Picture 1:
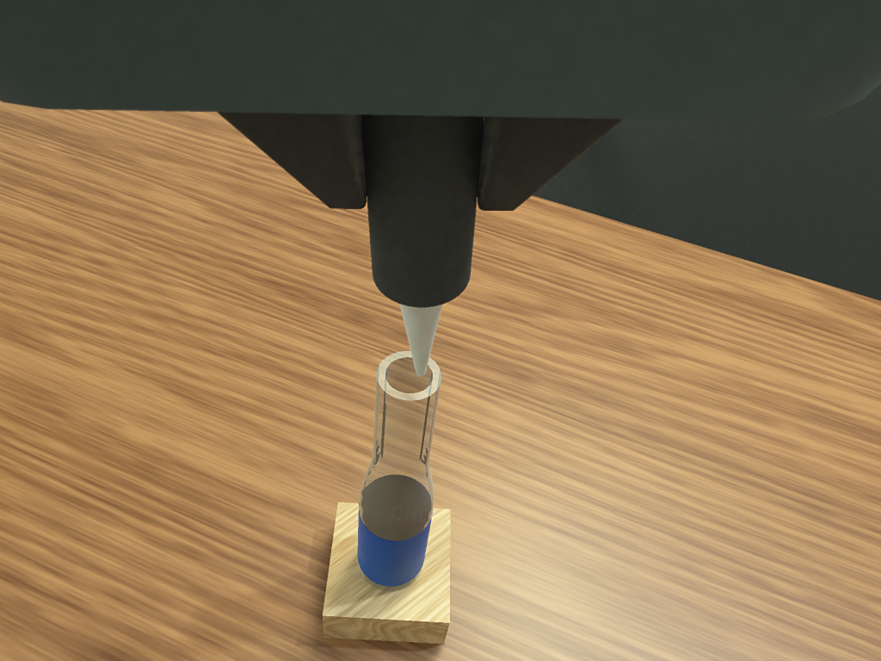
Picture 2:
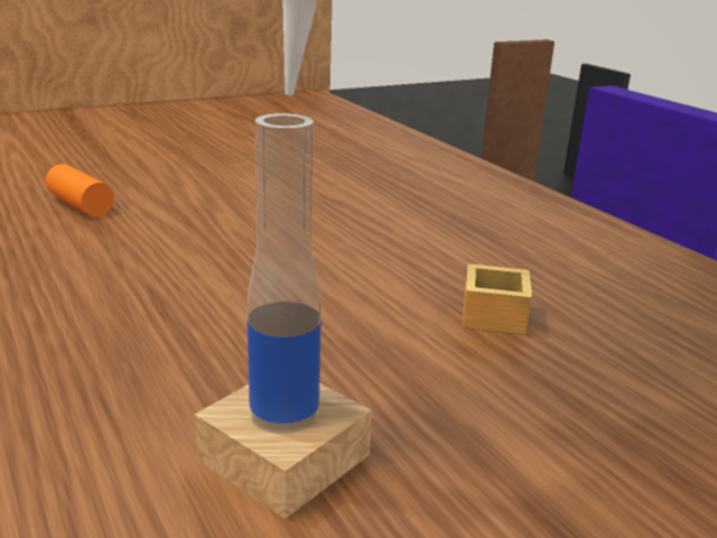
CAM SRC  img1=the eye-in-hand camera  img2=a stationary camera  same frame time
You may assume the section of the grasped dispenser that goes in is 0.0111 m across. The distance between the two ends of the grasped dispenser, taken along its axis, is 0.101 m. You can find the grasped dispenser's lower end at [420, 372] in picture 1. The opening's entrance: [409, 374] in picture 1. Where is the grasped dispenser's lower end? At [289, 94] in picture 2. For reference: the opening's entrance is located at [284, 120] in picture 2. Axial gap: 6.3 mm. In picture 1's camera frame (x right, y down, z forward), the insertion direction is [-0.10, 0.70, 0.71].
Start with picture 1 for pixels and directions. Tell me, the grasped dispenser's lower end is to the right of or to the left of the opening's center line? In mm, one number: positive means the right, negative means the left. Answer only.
+3
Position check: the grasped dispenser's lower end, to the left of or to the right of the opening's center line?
Right
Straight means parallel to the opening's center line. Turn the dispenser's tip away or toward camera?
toward
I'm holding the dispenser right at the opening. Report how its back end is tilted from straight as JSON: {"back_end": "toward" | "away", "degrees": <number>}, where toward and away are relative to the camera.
{"back_end": "toward", "degrees": 5}
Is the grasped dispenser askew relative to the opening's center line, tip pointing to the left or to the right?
Right
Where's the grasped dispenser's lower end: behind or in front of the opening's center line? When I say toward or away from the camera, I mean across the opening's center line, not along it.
In front
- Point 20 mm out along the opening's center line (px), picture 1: [415, 316]
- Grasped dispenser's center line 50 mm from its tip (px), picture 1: [422, 204]
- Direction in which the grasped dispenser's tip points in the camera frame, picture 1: [-0.03, 0.64, 0.77]
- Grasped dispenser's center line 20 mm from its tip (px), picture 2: [297, 19]
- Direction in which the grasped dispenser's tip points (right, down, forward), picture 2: [-0.15, 0.91, 0.40]
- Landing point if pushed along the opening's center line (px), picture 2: [289, 116]
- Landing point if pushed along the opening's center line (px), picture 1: [418, 389]
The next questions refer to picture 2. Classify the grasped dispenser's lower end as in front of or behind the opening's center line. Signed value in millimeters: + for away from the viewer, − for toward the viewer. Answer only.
+5
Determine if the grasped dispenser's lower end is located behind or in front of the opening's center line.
Behind
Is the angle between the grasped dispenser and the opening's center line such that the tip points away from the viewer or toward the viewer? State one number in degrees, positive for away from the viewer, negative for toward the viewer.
-1
